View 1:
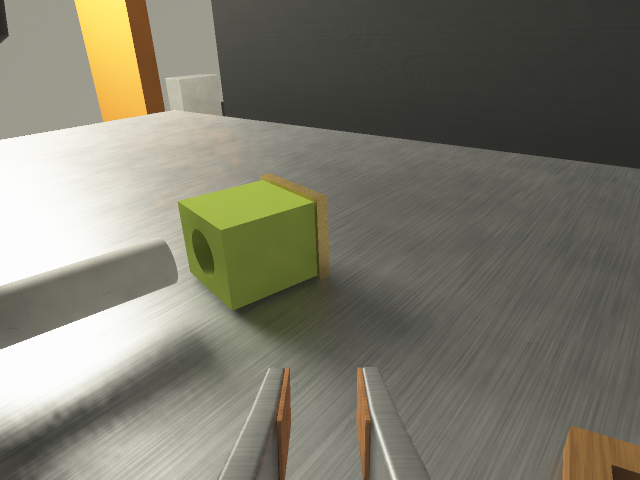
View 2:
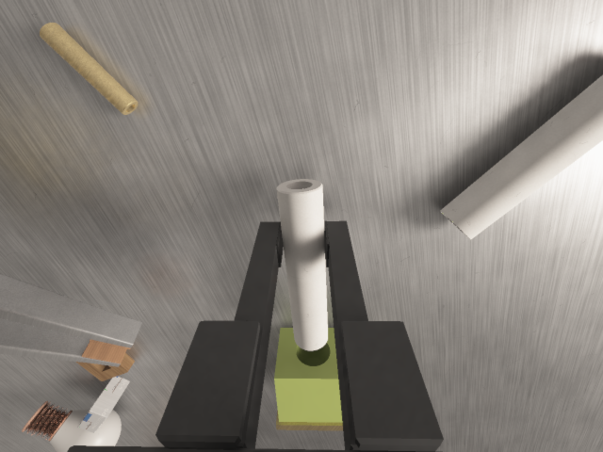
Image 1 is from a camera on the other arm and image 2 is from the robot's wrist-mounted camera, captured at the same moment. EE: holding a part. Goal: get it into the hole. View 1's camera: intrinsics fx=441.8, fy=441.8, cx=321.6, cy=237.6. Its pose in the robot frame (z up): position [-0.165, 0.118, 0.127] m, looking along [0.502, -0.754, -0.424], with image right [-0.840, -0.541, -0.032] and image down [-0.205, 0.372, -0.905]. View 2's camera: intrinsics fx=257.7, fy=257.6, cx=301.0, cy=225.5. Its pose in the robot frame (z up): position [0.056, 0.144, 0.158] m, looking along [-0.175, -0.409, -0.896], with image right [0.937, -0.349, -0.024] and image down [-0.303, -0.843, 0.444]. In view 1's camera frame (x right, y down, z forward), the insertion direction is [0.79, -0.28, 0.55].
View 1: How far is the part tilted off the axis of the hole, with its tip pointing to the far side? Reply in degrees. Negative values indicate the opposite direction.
2

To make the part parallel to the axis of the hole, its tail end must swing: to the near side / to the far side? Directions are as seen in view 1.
Far side

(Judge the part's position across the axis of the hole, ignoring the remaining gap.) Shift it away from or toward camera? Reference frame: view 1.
Away

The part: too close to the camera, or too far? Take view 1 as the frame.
Too close

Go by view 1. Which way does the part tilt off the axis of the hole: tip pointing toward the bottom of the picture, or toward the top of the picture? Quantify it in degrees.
Up, 1°

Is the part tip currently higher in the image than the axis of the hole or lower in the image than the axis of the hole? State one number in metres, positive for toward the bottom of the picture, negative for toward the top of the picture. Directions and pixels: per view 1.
-0.0020

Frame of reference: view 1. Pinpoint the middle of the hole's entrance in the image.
(202, 253)

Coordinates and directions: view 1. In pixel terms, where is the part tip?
(166, 260)

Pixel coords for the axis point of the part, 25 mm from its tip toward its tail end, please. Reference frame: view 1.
(114, 278)

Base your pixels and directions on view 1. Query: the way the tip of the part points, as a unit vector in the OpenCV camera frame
[0.76, -0.30, 0.58]

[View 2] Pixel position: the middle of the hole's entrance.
(313, 350)

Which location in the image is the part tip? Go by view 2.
(311, 335)

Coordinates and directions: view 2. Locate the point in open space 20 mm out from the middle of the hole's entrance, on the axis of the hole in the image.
(312, 331)

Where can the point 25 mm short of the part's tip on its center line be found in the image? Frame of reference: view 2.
(309, 309)

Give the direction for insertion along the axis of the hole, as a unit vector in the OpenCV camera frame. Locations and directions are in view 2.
[0.02, 0.90, 0.44]

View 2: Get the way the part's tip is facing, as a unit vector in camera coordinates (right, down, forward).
[0.07, 0.89, 0.44]

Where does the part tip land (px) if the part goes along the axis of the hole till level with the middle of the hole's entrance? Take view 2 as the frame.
(311, 353)

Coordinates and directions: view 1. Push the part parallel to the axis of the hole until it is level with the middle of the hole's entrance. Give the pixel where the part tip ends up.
(203, 248)

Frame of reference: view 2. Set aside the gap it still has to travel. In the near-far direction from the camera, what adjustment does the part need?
Move it farther from the camera.
